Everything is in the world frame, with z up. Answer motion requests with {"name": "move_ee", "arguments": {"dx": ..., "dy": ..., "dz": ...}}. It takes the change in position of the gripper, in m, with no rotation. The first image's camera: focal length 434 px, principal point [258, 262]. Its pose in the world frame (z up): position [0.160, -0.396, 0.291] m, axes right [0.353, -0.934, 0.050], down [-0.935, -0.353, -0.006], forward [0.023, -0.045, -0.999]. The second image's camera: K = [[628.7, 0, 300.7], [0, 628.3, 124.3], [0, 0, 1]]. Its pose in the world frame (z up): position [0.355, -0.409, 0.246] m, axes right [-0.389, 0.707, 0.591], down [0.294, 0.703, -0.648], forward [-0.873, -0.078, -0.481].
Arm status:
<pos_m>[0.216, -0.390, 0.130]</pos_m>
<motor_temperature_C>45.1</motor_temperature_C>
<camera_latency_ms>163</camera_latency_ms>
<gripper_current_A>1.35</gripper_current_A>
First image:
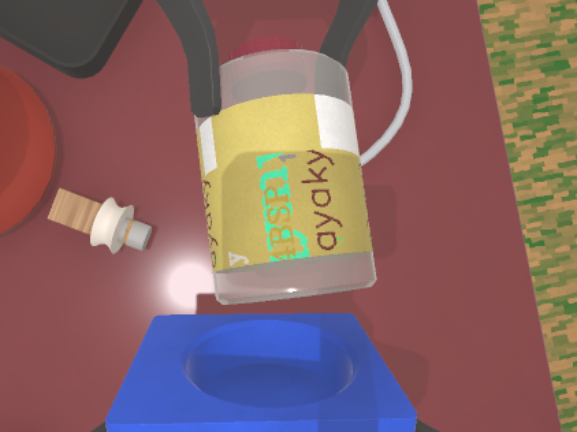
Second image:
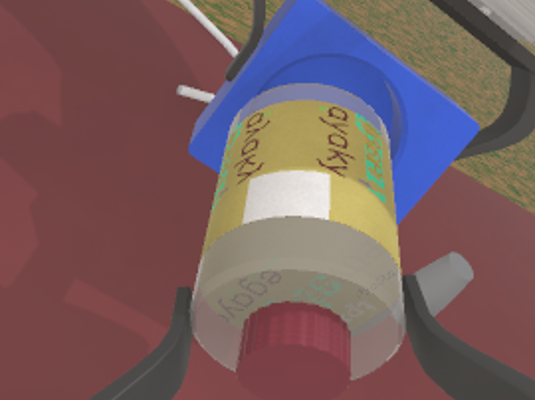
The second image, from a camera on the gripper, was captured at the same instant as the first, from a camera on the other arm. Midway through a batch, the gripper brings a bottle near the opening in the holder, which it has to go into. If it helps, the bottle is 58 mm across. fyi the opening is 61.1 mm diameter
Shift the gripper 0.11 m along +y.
{"name": "move_ee", "arguments": {"dx": 0.000, "dy": 0.110, "dz": 0.000}}
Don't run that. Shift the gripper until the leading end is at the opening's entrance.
{"name": "move_ee", "arguments": {"dx": -0.024, "dy": 0.001, "dz": -0.004}}
